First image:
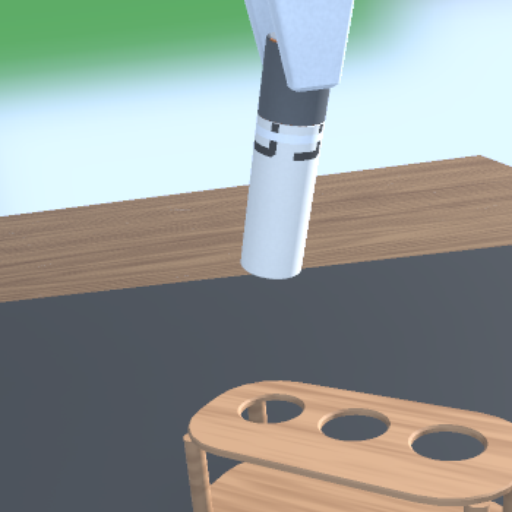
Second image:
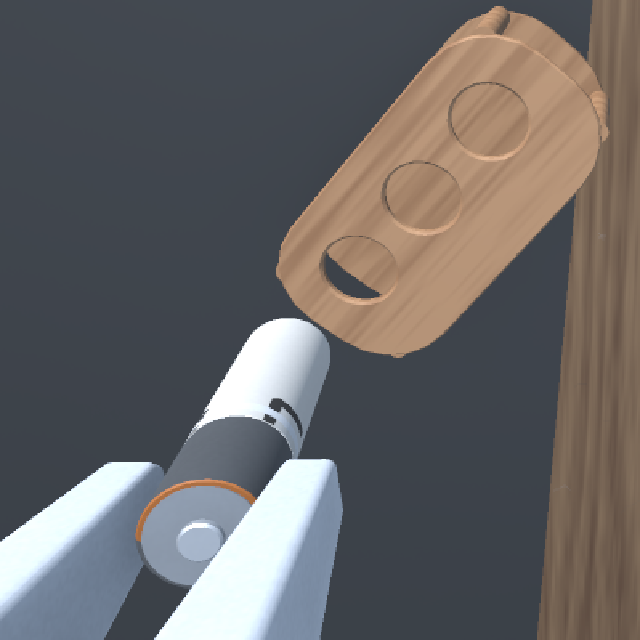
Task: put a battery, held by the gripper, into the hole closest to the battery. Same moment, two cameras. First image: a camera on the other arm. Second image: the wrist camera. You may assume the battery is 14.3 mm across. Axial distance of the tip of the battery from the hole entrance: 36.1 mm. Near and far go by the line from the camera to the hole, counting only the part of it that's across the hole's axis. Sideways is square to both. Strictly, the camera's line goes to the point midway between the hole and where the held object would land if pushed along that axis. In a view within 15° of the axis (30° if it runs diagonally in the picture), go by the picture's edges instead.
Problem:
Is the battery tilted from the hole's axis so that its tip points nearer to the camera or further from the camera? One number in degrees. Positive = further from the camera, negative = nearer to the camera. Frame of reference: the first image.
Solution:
9

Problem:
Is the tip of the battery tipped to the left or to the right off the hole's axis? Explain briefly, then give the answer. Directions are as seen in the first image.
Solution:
Tip at [270, 266]
30 mm back along its center line: [288, 138]
If it were straight, that would be at [260, 133]
The difference has a component of 26.5 px to the right
At about 4.65 px/mm, that's 26.5 / 4.65 = 5.7 mm
Its tail end leans asin(5.7 / 30) = 11° that way, so its tip points to the left
Answer: Left

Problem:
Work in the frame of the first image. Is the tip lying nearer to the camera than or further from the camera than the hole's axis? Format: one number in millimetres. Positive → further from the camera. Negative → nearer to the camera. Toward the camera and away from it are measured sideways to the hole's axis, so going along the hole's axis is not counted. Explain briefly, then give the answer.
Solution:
The first image: tip at [270, 266], hole at [271, 408]
The second image: tip at [287, 355], hole at [359, 270]
Let g be the gap along the axis, d the offset away from the first image's camera, and s the offset to the right in the first image
s ≈ 2.5 mm
In the first image it looks 33.2 mm out along the axis: 0.9 g + 0.44 d = 33.2
In the second image it looks -2.8 mm across the axis (right is positive): -0.92 d - 0.4 s = -2.8
Solving: g = 35.9 mm, d = 2.0 mm
Answer: 2.0
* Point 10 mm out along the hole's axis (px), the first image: [268, 372]
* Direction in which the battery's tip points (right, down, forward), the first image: [-0.08, 0.81, 0.58]
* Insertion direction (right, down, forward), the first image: [0.11, 0.89, 0.43]
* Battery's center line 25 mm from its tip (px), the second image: [253, 428]
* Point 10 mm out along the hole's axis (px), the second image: [344, 294]
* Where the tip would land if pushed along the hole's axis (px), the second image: [350, 259]
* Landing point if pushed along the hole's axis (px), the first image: [280, 404]

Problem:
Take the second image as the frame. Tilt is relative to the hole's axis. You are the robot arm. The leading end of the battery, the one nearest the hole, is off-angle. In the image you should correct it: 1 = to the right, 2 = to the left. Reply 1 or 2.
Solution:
1

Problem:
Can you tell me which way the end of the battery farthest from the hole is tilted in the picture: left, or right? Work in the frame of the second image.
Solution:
Right
